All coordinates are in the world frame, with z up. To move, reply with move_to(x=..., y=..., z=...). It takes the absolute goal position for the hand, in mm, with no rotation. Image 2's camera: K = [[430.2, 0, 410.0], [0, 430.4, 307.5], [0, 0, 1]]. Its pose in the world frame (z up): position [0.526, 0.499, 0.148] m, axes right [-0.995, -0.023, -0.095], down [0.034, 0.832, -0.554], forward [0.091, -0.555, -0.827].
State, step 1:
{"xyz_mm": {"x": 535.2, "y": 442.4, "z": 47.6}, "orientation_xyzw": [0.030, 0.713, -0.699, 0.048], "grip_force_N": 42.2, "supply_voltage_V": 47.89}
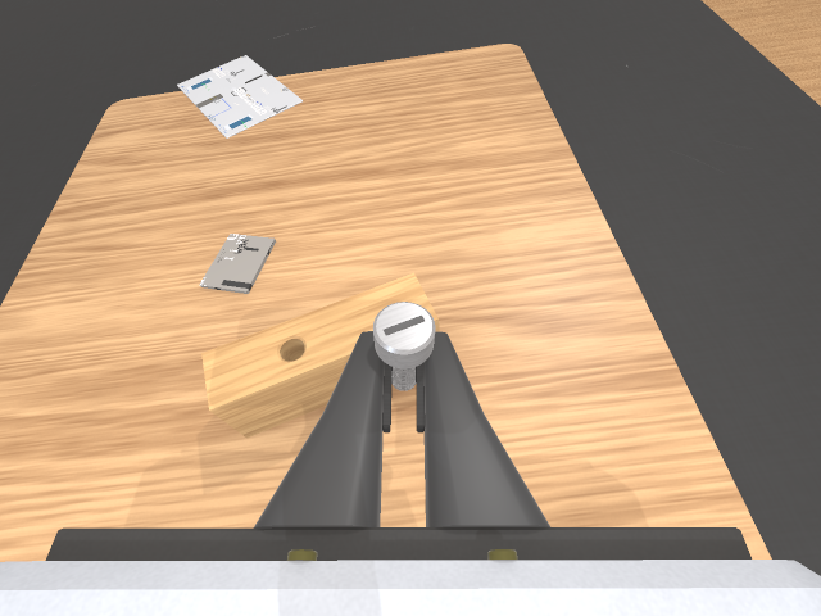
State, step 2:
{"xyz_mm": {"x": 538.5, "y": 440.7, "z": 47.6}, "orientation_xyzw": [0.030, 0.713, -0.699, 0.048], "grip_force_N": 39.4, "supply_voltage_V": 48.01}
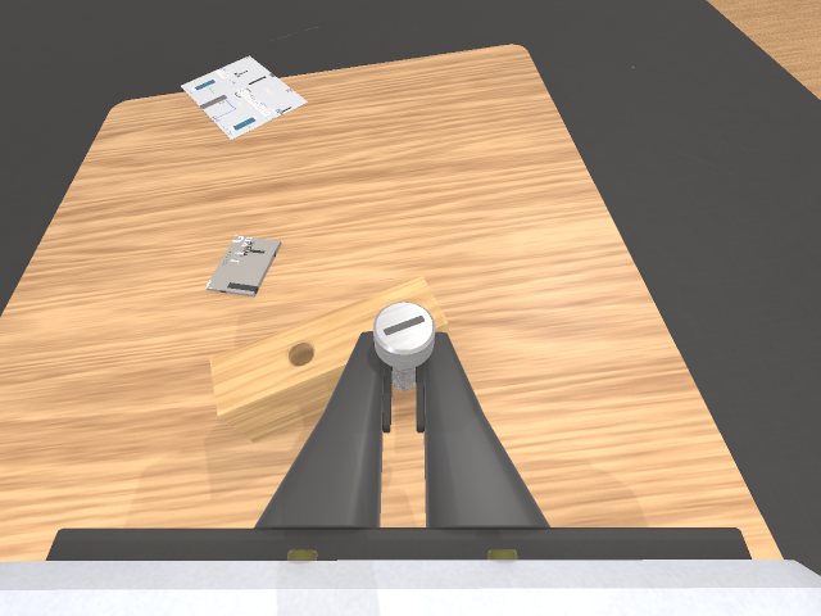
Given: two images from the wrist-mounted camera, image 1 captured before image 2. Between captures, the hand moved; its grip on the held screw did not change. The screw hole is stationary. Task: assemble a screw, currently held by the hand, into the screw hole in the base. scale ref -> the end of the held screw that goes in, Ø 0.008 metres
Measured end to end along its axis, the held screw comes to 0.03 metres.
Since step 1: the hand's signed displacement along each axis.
{"x": 3.3, "y": -1.7, "z": 0.0}
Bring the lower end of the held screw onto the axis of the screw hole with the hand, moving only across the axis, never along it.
move_to(x=572.7, y=429.9, z=47.6)
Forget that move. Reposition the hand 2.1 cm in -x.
move_to(x=517.5, y=440.7, z=47.6)
